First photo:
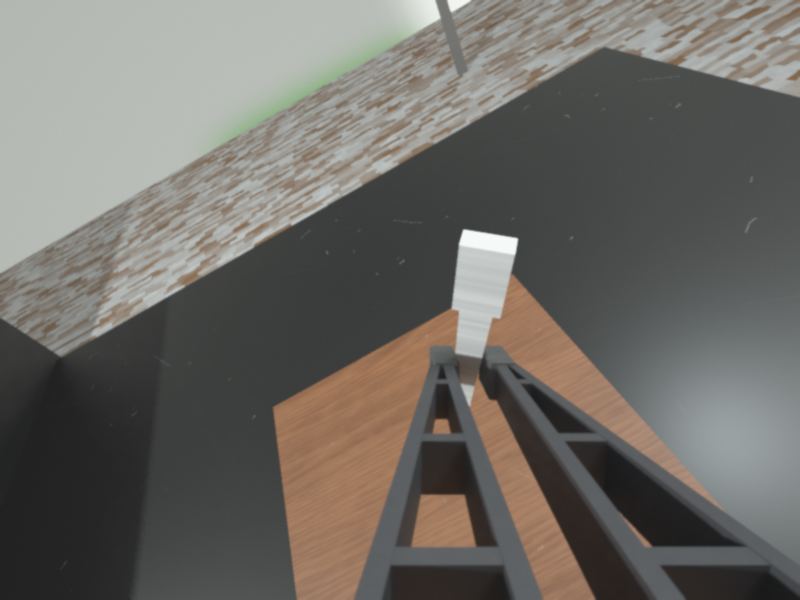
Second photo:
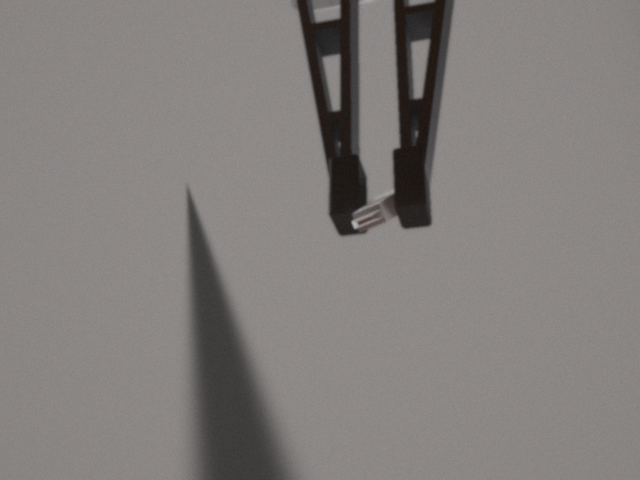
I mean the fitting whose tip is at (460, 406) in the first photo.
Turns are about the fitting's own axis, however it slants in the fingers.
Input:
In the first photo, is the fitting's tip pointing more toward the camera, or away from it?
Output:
Away
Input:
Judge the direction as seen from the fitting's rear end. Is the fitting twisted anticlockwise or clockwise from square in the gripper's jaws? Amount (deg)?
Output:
16 degrees clockwise
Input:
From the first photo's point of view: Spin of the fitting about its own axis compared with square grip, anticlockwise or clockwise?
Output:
Clockwise
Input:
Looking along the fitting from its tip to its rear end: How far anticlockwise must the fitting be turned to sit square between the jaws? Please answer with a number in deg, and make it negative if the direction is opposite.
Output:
-16
